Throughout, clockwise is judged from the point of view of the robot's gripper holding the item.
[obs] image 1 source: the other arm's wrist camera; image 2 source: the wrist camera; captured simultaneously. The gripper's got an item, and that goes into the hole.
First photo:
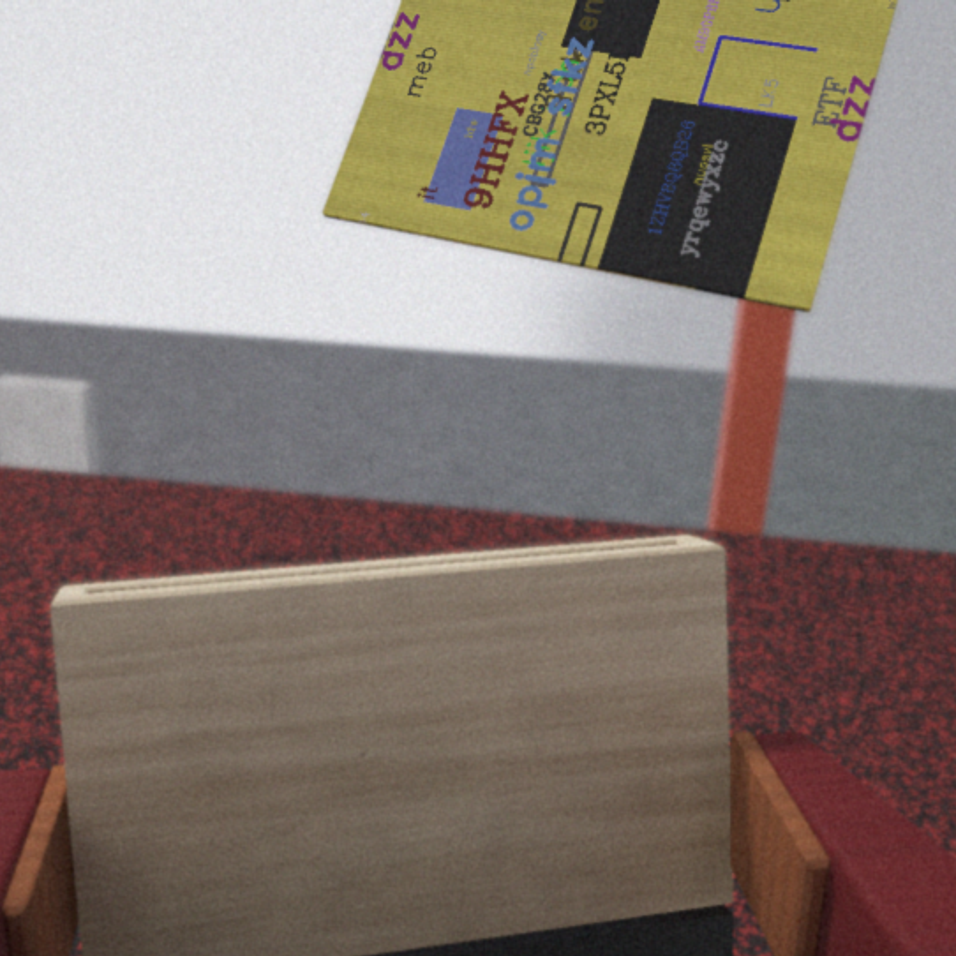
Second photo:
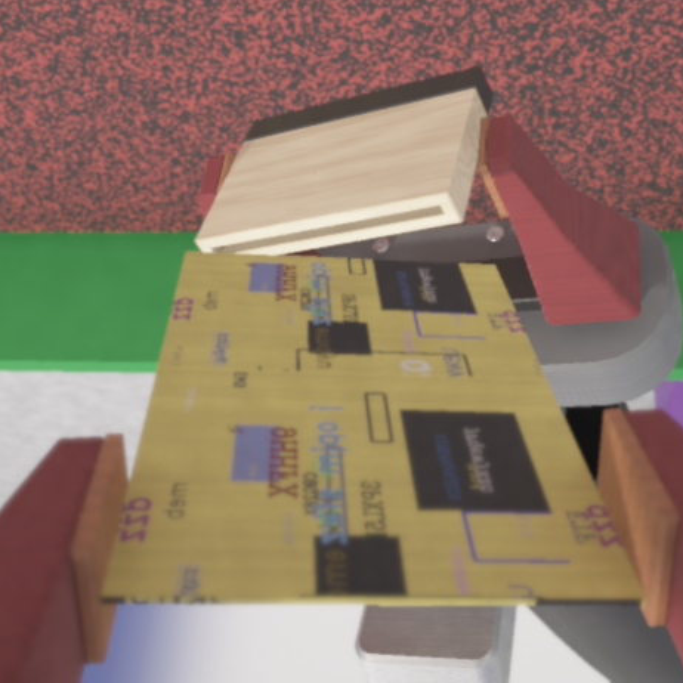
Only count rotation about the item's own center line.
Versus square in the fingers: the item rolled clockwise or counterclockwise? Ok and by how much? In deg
clockwise, 4.9 deg
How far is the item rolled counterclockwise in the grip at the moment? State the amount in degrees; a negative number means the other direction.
-4.9
